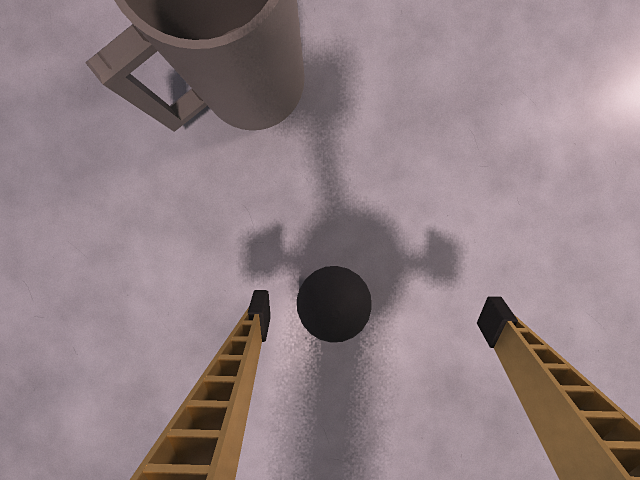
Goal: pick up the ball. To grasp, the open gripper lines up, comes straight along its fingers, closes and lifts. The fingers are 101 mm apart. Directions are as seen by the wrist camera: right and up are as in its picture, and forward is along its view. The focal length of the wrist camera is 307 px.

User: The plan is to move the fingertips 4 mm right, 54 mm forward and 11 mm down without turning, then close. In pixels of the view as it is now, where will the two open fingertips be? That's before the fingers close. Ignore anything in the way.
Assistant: (288, 303) and (443, 307)

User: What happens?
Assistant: It's held firmly, and lifts cleanly.

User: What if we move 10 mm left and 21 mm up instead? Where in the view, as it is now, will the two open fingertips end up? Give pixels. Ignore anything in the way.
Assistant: (248, 259) and (459, 265)
